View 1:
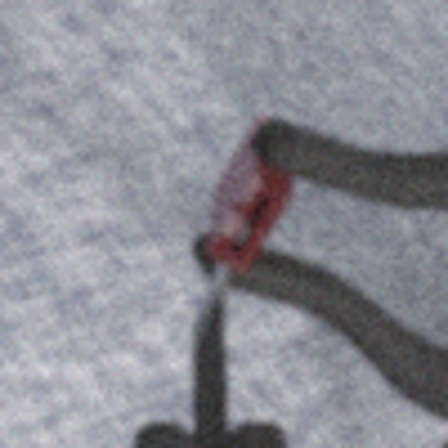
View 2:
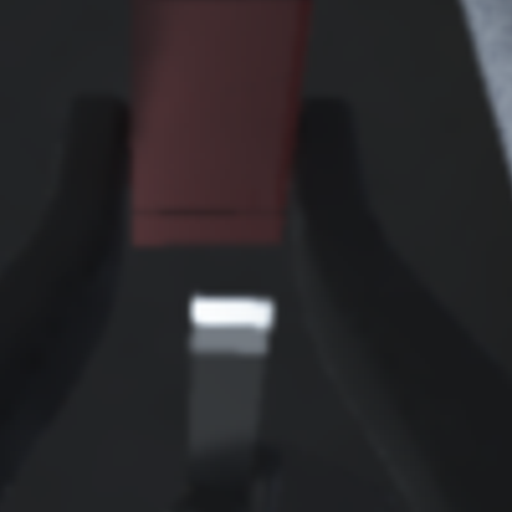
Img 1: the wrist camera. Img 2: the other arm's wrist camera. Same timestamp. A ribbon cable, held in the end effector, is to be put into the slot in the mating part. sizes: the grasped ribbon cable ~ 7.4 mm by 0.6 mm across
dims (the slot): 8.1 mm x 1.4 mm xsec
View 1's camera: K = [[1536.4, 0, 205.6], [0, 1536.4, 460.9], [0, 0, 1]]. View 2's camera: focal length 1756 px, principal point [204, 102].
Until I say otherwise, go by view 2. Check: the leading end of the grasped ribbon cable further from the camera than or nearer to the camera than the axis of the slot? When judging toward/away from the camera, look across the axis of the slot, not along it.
Further

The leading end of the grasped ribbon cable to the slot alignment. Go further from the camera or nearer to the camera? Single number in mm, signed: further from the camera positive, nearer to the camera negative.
-3.4

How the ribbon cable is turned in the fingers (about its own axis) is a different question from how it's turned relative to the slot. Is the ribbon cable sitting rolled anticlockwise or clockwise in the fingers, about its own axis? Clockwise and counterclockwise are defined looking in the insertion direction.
Clockwise

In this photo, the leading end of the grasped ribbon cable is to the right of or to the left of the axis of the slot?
Right

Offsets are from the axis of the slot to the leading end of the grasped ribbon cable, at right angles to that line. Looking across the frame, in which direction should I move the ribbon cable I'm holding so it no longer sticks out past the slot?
To the left.

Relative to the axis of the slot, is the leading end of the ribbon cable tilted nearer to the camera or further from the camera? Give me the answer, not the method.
Further
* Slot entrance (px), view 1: [249, 225]
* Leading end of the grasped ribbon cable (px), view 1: [209, 291]
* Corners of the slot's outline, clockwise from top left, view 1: [261, 196], [270, 202], [237, 254], [228, 249]
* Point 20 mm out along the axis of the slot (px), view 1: [247, 274]
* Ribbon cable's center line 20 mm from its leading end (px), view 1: [209, 358]
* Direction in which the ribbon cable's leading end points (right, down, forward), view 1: [0.00, -0.45, 0.89]
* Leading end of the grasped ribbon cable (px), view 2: [232, 299]
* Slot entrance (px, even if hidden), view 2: [205, 214]
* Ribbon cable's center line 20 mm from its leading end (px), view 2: [225, 393]
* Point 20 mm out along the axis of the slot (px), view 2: [199, 319]
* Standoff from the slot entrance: 22.1 mm
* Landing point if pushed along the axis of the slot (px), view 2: [243, 182]
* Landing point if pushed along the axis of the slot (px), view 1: [215, 235]
